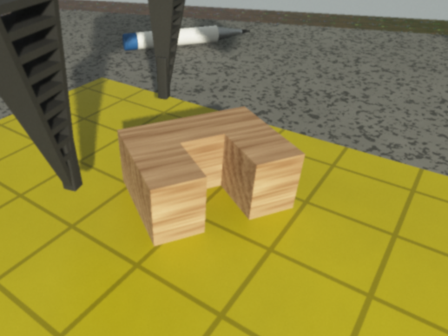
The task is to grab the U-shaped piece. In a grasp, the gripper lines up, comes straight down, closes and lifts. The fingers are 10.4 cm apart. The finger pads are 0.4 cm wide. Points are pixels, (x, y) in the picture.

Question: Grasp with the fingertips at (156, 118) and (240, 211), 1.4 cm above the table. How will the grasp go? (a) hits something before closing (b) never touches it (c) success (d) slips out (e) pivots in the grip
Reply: c
